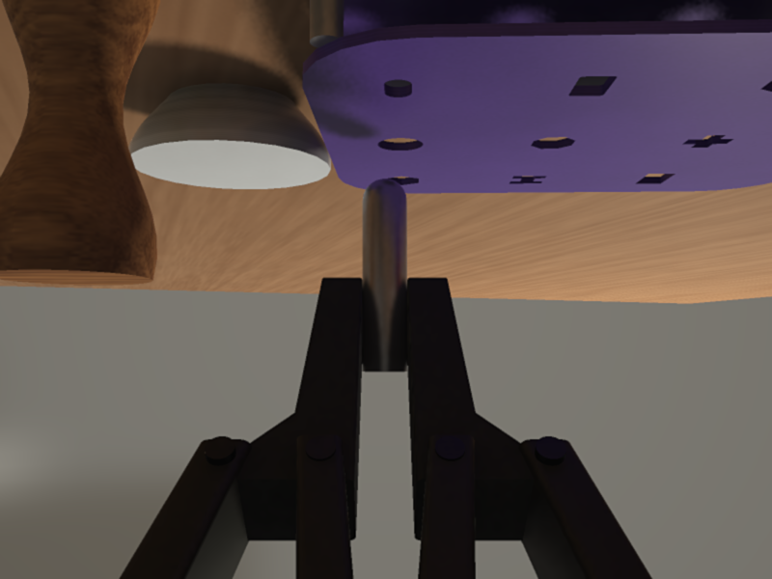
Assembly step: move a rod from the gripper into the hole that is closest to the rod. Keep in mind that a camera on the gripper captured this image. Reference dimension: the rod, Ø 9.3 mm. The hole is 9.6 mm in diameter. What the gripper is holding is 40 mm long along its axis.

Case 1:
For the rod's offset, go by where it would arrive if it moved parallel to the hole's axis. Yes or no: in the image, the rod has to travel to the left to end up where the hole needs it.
No
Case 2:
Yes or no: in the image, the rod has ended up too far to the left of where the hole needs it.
Yes
